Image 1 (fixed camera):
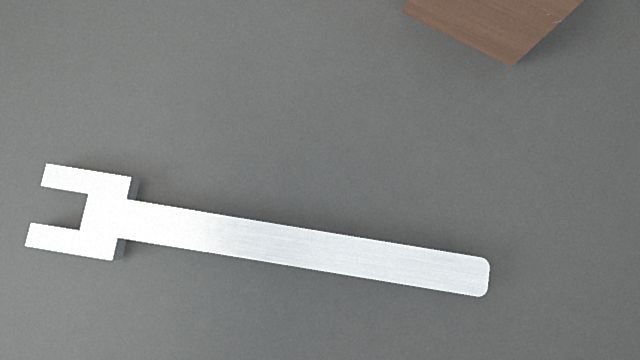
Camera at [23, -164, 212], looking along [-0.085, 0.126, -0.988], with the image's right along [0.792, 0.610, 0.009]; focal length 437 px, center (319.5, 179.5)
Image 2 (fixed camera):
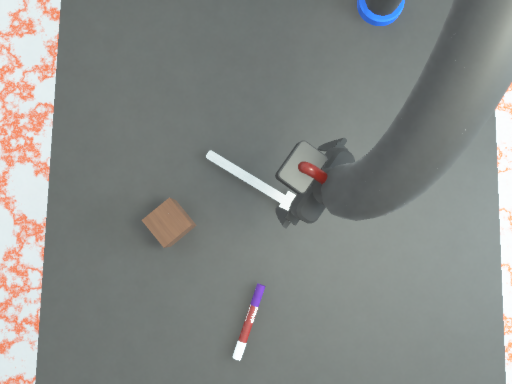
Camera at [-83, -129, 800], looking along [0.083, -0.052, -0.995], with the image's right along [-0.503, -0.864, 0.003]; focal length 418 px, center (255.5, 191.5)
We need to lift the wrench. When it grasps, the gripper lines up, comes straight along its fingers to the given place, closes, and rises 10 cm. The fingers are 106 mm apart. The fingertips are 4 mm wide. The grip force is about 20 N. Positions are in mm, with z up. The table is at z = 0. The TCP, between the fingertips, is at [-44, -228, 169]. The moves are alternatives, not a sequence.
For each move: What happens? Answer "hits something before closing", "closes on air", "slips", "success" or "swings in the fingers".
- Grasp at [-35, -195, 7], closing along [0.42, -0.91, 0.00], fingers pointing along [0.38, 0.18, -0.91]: success
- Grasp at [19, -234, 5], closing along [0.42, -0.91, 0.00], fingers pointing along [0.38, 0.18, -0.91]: hits something before closing
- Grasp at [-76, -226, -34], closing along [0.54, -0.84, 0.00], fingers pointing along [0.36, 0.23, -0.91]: hits something before closing
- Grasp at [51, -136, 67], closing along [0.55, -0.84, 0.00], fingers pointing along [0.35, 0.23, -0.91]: closes on air
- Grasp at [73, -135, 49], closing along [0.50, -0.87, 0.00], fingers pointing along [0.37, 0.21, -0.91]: closes on air
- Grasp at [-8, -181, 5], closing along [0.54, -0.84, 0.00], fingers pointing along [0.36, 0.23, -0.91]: success
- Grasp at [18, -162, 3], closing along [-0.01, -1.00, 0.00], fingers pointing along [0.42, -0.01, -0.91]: swings in the fingers
